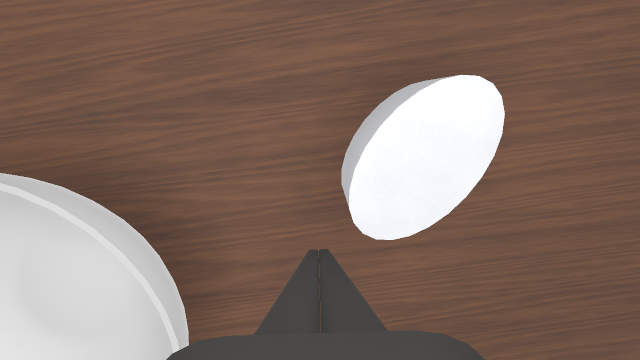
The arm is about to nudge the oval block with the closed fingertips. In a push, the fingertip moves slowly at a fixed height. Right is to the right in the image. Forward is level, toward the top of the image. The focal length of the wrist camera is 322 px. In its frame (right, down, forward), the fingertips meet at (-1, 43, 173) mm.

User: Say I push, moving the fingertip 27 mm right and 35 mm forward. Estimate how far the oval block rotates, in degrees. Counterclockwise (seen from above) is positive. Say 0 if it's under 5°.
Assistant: 0

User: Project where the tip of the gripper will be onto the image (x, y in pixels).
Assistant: (372, 198)

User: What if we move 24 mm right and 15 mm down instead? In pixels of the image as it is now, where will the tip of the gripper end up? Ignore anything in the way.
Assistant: (359, 248)

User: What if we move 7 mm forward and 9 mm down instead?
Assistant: (318, 242)

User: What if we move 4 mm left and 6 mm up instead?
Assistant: (311, 266)
